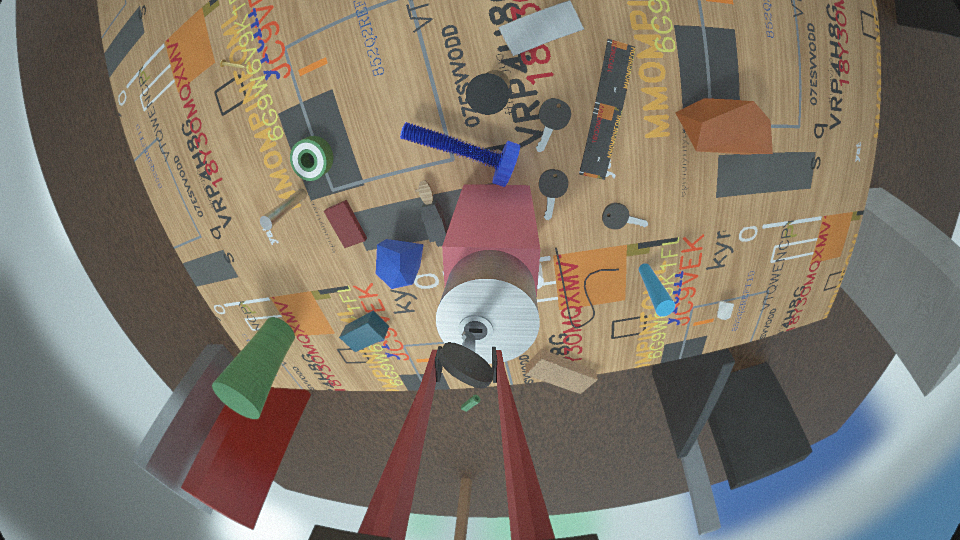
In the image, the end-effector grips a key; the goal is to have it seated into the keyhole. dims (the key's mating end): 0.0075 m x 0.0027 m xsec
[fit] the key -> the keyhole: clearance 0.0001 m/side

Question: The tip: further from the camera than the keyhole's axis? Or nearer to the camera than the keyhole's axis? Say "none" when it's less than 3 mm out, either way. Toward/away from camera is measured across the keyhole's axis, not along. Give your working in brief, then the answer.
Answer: Tip at (468, 333), keyhole at (475, 330)
Gap along the axis ≈ 3.0 mm
Pushed straight in, it lands at (469, 330)
Its miss has a component of 1.0 px further from the camera
Scale that way ≈ 1.42 px/mm
Offset = 1.0 / 1.42 = 0.7 mm
Final answer: none

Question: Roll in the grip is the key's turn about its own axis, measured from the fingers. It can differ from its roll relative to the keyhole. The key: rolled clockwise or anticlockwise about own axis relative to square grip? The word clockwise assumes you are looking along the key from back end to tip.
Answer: clockwise

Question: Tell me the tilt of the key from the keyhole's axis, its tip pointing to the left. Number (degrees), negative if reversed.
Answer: 3

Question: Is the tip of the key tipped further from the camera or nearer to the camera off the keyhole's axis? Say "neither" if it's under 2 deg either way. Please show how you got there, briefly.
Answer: If it were straight, the key would be seen about 38° from end-on
It's seen about 23° from end-on
Its back end leans 38 - 23 = 15° nearer to the camera, so its tip points further from the camera
Final answer: further

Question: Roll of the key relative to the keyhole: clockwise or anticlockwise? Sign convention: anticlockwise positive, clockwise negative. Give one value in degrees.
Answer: -31

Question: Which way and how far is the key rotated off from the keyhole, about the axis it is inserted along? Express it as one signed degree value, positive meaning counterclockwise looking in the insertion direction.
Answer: -31°

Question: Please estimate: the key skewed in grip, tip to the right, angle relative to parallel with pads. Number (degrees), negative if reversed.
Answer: 0

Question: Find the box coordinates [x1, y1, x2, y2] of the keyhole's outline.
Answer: [468, 328, 482, 333]

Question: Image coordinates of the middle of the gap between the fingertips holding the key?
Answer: (467, 357)

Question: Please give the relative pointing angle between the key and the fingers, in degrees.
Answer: 0 deg

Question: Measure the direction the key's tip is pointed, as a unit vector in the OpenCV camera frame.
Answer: [0.00, -0.20, 0.98]

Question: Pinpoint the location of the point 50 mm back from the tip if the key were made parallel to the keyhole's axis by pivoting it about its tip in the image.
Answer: (456, 401)

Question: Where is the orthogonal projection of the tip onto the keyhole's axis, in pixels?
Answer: (475, 333)
